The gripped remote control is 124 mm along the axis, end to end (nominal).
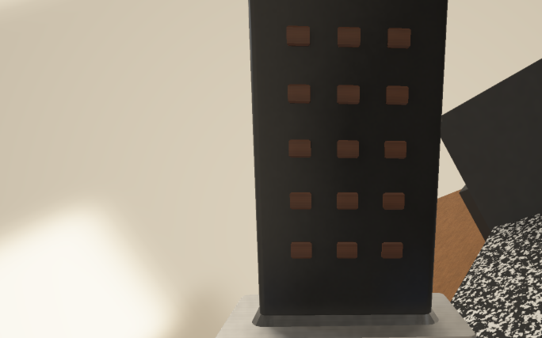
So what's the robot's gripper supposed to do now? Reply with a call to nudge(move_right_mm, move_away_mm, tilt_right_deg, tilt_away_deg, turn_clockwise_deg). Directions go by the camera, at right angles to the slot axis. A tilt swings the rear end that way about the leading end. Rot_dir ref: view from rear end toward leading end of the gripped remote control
nudge(0.0, 0.1, 0, 0, 0)

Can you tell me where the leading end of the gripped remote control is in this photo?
(345, 306)

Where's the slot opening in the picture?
(345, 312)

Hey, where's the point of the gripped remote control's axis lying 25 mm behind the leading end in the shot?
(346, 213)

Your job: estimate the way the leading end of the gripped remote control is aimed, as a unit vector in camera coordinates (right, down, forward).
[-0.01, 0.98, 0.19]

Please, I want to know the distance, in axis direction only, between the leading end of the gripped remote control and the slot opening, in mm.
1.9

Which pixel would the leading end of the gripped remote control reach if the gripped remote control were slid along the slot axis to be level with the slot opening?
(345, 312)

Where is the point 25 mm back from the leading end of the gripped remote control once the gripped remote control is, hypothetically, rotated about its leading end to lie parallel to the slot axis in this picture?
(345, 213)

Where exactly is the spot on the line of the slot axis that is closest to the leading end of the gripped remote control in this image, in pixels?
(345, 306)
